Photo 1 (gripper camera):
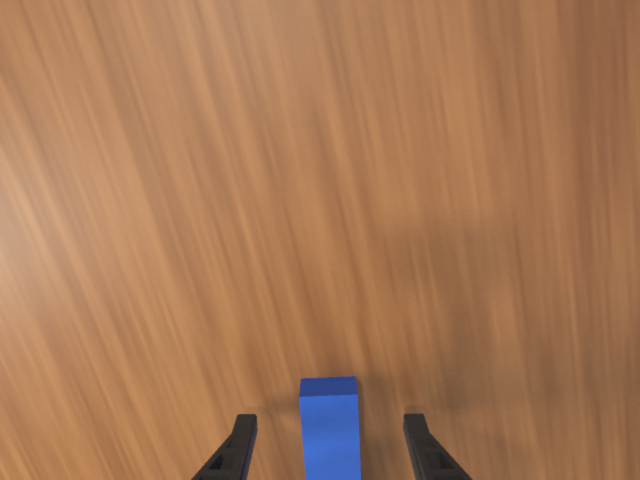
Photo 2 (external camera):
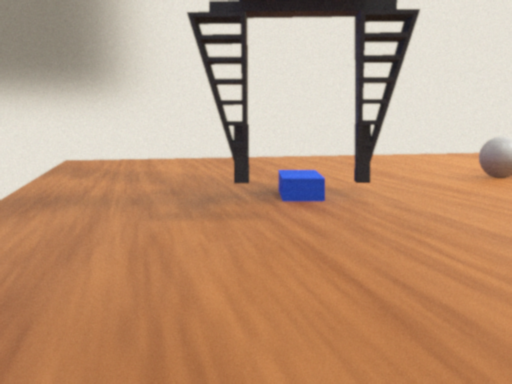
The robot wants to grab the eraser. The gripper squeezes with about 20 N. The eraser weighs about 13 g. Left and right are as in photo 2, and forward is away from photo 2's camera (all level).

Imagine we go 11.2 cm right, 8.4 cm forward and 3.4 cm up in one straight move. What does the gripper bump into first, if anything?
Nothing
